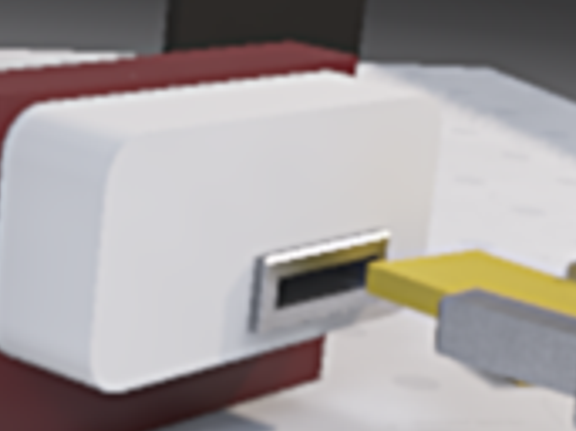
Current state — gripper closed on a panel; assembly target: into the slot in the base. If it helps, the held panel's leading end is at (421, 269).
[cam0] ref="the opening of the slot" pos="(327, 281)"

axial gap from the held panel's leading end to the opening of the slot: 4 mm
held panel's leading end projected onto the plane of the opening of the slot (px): (406, 265)

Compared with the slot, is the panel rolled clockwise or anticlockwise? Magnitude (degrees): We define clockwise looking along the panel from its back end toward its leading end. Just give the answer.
0 degrees
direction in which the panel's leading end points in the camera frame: [-0.68, -0.22, 0.70]

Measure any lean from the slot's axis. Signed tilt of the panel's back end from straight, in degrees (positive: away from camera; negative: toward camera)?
-9°

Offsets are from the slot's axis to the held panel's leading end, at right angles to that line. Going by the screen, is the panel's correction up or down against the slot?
The correction is down on the screen.

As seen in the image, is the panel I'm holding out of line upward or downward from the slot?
upward

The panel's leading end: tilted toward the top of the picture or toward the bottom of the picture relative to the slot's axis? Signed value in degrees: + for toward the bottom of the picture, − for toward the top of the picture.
-3

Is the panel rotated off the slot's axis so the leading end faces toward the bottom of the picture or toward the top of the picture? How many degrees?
up, 3 degrees
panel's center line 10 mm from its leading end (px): (456, 282)
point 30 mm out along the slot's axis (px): (450, 319)

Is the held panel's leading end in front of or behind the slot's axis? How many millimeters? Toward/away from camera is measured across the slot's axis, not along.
behind, 28 mm

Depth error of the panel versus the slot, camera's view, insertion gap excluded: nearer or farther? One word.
farther
